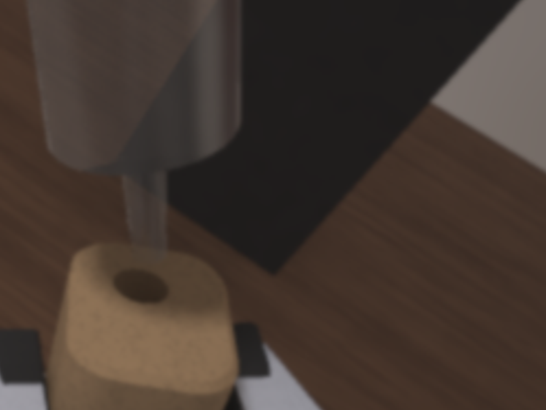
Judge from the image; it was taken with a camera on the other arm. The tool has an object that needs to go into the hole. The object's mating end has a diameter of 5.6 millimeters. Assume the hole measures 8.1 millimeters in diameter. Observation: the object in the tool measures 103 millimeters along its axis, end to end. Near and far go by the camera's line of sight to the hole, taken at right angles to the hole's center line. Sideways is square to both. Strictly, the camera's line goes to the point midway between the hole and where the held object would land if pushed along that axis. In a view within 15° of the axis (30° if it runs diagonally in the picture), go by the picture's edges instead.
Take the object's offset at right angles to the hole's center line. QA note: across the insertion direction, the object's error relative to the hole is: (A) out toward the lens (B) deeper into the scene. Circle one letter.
A
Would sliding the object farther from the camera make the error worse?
No
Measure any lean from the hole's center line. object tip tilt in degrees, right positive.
16.6
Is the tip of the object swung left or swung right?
It's swung right.
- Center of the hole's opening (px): x=140, y=286
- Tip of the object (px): x=149, y=254
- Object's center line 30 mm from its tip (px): x=134, y=47
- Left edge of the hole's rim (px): x=113, y=278
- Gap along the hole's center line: 6 mm
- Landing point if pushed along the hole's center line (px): x=139, y=289
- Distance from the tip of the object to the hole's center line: 1 mm
